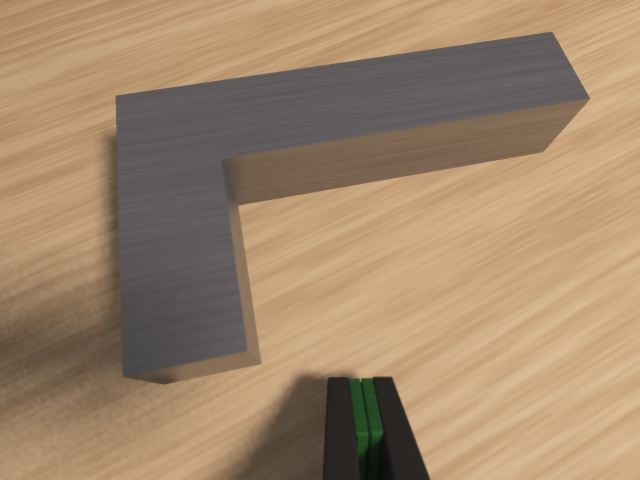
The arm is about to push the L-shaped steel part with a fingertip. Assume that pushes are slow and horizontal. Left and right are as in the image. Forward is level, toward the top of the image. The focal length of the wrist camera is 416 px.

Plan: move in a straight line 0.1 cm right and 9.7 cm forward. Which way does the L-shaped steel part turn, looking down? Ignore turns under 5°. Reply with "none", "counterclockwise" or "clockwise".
counterclockwise
